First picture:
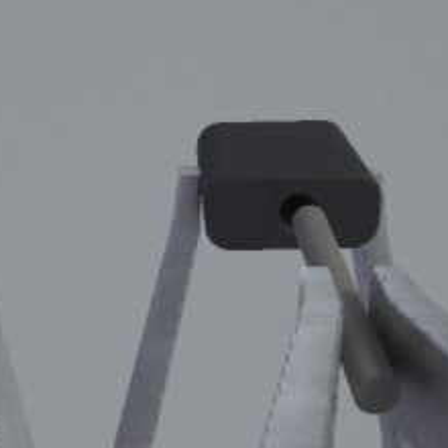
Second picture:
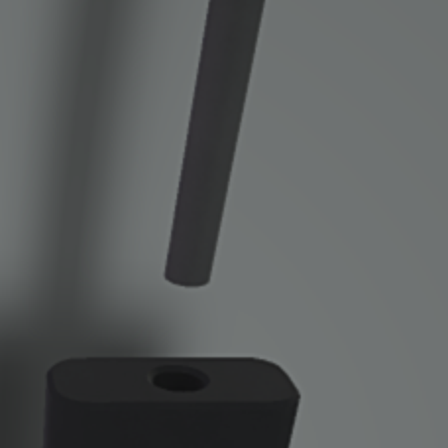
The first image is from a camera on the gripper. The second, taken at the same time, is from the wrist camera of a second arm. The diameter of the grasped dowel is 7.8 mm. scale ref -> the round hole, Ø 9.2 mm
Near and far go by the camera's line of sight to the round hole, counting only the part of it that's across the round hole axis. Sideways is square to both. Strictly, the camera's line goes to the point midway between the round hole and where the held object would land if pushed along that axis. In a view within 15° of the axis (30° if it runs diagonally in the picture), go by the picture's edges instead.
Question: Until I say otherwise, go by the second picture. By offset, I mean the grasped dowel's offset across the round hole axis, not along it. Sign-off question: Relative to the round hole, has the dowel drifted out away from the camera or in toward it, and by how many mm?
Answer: Out away from the camera, 3.8 mm

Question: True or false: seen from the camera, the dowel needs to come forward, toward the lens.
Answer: True

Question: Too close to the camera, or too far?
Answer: Too far.

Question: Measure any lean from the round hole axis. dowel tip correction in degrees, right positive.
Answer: 2

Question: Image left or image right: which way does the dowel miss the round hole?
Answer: Image left

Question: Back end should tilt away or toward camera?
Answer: away
